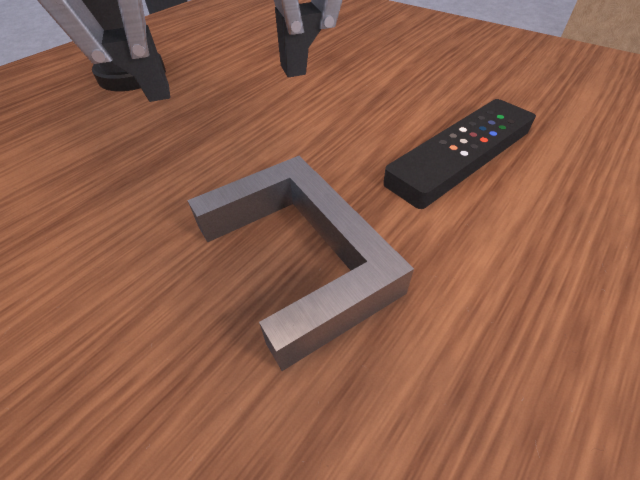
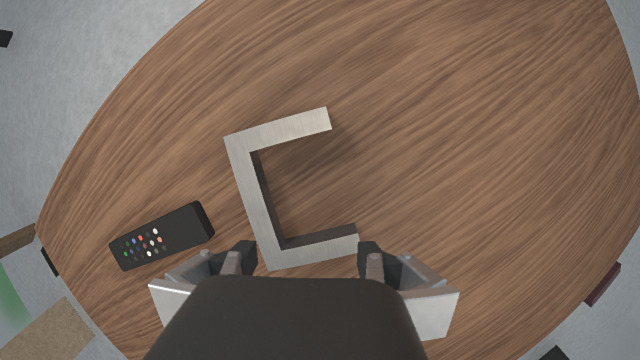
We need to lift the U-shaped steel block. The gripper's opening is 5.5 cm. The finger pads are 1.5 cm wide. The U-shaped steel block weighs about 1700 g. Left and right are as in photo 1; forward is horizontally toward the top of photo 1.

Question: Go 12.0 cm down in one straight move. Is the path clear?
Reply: Yes
